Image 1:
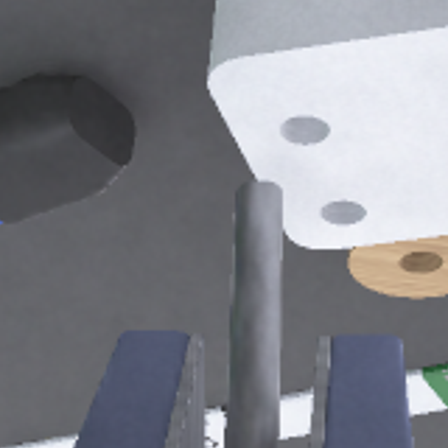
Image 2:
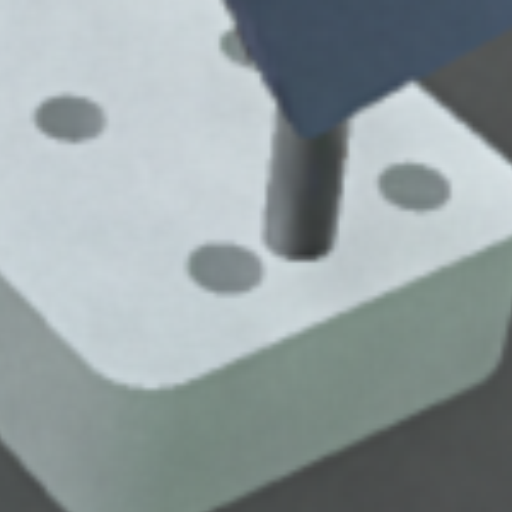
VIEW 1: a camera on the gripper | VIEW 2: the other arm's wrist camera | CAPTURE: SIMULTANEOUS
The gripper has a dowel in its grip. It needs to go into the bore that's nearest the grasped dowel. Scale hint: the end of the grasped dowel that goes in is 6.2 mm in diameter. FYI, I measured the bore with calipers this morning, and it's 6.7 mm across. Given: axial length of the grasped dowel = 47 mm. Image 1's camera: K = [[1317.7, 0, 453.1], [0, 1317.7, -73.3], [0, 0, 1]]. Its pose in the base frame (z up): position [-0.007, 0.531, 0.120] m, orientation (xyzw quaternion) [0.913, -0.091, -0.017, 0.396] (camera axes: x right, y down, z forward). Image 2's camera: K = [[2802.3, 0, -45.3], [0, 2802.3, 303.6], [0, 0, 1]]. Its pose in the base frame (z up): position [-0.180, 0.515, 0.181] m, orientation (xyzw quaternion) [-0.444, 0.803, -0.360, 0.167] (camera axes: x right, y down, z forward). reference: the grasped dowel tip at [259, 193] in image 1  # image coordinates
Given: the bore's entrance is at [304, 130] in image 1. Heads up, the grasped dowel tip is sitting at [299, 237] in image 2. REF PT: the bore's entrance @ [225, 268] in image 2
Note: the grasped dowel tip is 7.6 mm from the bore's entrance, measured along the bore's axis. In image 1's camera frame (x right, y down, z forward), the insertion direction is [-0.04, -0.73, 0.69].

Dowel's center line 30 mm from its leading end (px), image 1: [252, 414]
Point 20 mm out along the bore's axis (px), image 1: [298, 266]
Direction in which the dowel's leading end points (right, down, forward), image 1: [-0.08, -0.70, 0.71]
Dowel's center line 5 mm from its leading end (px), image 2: [304, 191]
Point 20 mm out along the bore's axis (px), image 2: [253, 87]
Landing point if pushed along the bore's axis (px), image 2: [287, 304]
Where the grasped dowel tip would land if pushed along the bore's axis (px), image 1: [262, 144]
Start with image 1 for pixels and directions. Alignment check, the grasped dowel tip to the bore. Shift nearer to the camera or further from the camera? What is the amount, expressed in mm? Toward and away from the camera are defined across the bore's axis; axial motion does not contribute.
Nearer, 4 mm
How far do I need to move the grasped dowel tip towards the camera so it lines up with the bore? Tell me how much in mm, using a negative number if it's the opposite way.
4
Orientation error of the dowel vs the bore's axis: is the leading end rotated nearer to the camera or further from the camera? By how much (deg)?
Further, 2°
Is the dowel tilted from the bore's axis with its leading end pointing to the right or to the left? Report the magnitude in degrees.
Left, 2°
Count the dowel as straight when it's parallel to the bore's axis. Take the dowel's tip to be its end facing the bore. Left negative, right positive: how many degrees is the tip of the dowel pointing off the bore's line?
-2°
